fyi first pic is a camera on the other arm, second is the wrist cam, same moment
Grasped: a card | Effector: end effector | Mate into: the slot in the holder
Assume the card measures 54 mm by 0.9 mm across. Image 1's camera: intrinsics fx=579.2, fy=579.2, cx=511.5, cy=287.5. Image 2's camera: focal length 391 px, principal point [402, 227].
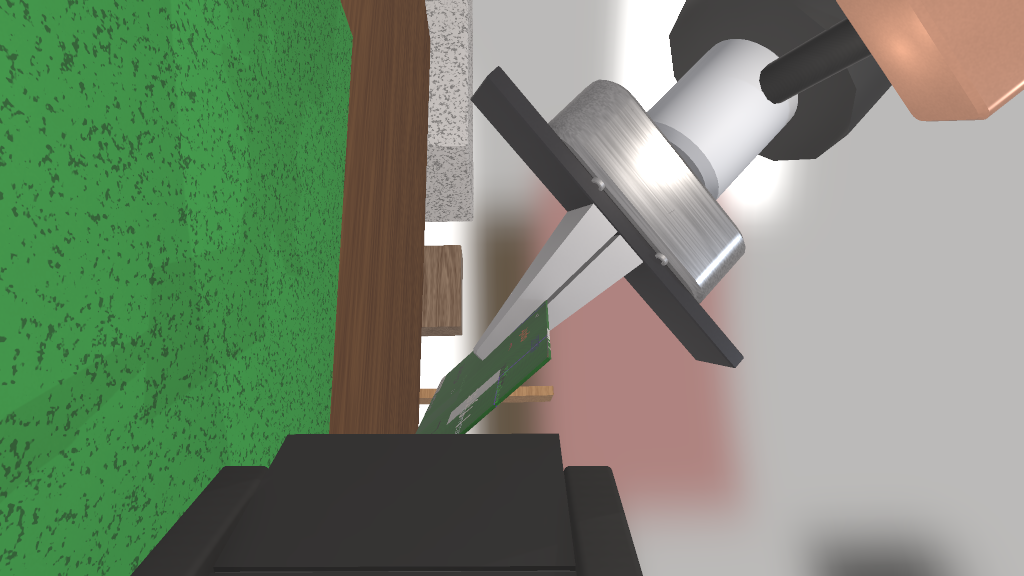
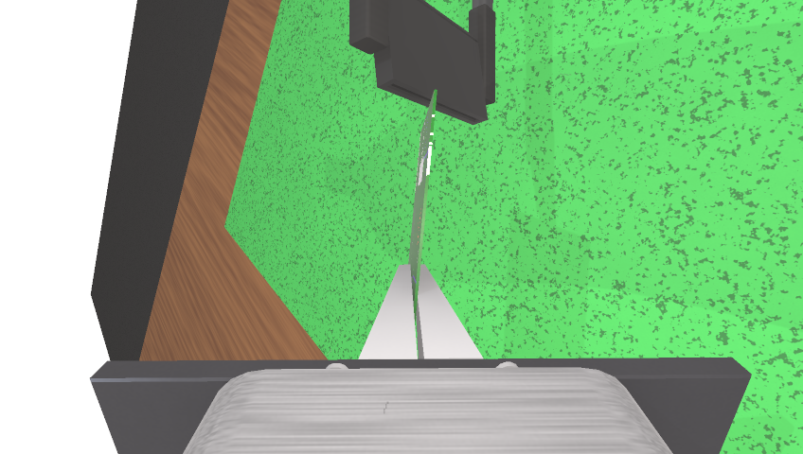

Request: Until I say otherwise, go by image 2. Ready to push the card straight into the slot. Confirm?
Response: Not yet. Swing the card's tail end 11.8° to the right and 4.7° nearer to the camera, pivoting on its tip. Turn it 43.3° anticlockwise, as seen from its tail end. Shift the card 5.0 mm to the right and 7.1 mm further from the camera. Then slide it straight in.

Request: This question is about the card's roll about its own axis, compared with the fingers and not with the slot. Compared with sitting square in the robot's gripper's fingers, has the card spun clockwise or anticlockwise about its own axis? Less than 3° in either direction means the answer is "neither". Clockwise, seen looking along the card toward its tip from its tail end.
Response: neither
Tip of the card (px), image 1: [464, 432]
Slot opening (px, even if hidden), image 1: [424, 447]
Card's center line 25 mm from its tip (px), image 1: [476, 393]
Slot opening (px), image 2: [440, 105]
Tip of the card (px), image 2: [427, 115]
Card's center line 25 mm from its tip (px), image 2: [420, 183]
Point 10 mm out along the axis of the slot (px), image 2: [442, 131]
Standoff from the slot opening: 5.7 mm
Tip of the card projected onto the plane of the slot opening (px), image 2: [425, 100]
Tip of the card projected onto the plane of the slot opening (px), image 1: [462, 447]
